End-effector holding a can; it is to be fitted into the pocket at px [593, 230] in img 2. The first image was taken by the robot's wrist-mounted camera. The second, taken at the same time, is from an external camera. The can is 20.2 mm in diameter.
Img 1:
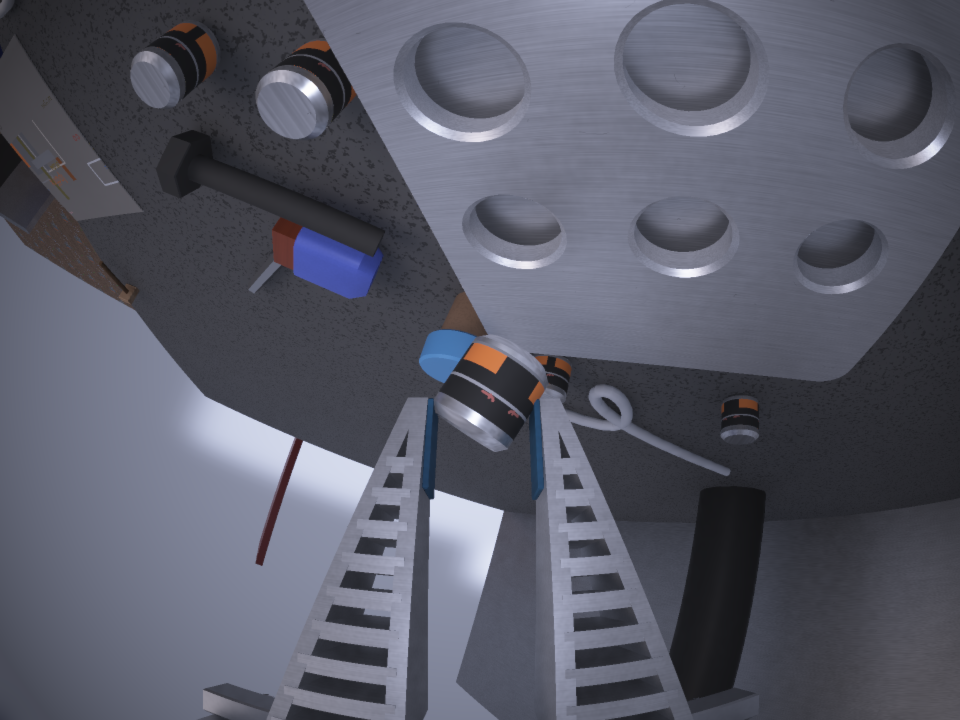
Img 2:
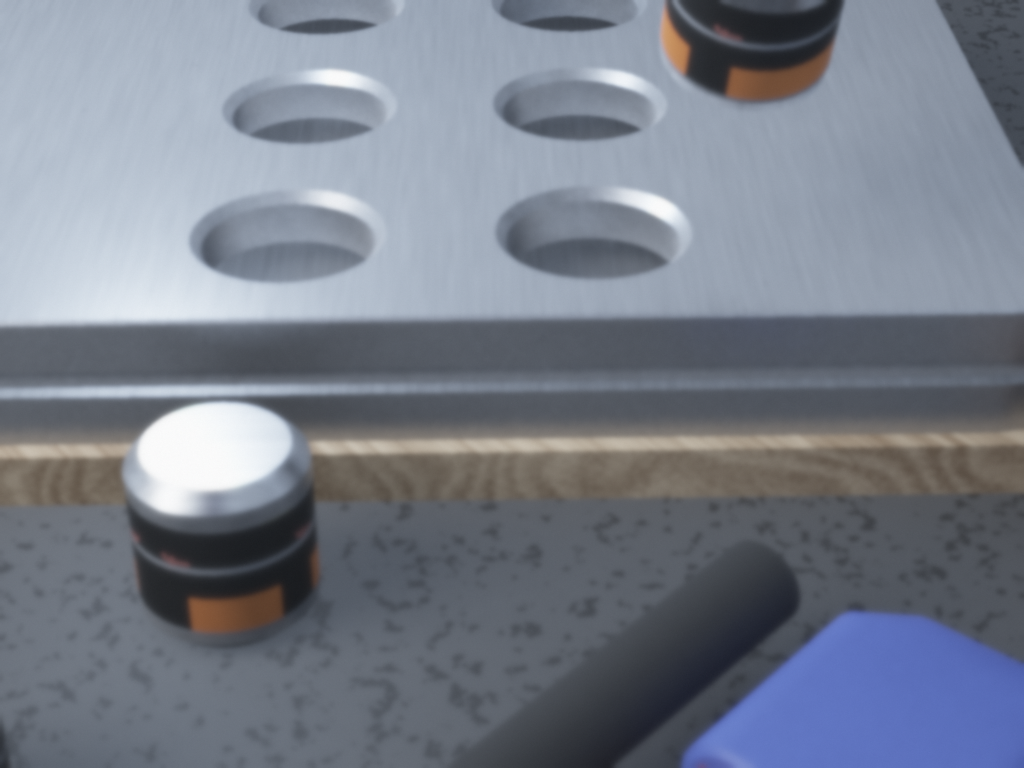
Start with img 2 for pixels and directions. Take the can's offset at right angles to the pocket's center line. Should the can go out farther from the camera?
No
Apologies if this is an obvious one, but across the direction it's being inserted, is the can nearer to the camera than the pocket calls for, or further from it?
further
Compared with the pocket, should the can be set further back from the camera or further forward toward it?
Further forward
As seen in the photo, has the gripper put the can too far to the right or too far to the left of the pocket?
It has put it too far to the right.
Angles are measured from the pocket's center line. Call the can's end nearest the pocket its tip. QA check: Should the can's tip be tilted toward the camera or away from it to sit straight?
The tip should be tilted 20.2° toward the camera.
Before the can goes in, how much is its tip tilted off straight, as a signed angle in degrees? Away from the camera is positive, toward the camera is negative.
+20.2°
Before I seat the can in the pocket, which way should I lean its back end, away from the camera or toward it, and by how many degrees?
Away from the camera, by 20.2 degrees.
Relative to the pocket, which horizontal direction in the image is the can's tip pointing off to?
Left
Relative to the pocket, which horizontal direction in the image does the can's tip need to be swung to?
Right
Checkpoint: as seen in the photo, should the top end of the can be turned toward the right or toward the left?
left
